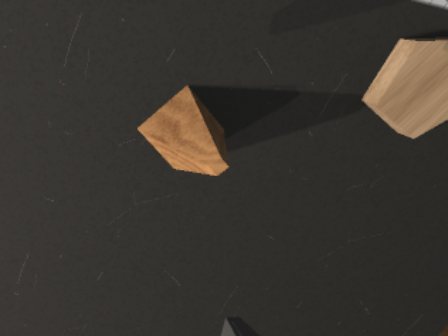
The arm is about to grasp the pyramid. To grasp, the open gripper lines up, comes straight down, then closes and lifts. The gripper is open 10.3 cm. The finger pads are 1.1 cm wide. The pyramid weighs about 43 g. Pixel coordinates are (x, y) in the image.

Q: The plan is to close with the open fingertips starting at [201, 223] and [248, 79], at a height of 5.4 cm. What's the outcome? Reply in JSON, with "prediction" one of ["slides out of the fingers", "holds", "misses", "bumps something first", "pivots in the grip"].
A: {"prediction": "slides out of the fingers"}
